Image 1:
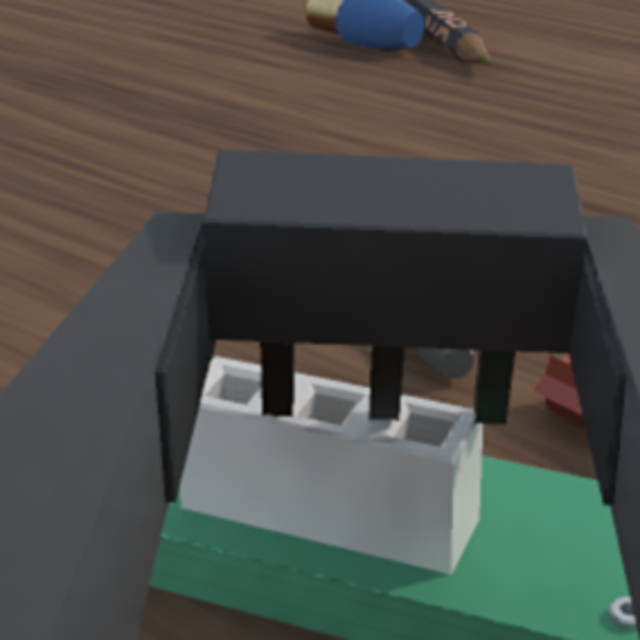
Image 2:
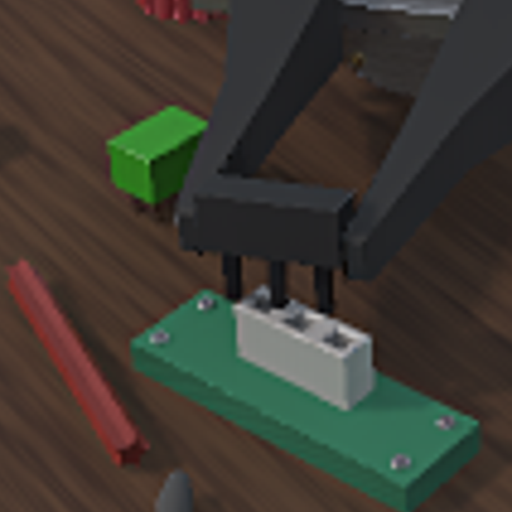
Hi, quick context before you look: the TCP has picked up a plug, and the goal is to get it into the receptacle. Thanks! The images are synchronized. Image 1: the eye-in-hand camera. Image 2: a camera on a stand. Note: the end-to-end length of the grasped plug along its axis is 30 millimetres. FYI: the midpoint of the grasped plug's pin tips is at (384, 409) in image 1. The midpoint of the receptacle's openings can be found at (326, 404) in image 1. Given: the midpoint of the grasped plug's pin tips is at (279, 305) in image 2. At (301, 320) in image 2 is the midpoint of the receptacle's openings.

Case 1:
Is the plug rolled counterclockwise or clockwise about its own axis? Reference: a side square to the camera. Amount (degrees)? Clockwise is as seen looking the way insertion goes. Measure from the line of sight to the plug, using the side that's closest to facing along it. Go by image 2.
Clockwise, 21 deg
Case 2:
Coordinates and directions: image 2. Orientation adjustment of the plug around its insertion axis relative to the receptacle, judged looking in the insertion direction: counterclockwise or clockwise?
clockwise
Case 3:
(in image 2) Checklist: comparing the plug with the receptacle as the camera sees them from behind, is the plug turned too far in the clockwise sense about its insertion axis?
No
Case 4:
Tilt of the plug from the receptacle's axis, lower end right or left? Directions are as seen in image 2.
Left
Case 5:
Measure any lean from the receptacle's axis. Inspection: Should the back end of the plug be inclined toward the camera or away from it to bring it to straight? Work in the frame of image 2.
The back end should be inclined 11° toward the camera.
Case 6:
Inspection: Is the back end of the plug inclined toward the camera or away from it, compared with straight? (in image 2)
The back end is inclined 11° away from the camera.
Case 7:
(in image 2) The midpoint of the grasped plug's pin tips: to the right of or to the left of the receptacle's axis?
Left
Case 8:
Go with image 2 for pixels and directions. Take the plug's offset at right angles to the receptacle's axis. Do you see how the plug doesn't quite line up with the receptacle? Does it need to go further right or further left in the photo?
It needs to go further right.
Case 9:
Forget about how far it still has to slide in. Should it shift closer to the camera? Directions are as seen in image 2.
Yes
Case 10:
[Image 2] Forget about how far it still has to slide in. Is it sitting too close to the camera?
No
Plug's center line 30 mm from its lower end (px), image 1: (396, 190)
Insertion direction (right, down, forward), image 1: [-0.01, 0.90, 0.44]
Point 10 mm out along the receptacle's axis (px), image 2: (299, 286)
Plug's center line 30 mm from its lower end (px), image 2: (274, 191)
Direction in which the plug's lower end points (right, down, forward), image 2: [0.07, 0.97, 0.21]
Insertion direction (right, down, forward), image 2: [0.11, 0.92, 0.39]
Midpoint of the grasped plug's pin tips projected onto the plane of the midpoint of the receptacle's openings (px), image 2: (279, 308)
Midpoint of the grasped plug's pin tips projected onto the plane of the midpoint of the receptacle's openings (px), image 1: (384, 417)
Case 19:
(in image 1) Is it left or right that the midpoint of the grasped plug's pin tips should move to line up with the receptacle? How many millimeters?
Left, 7 mm
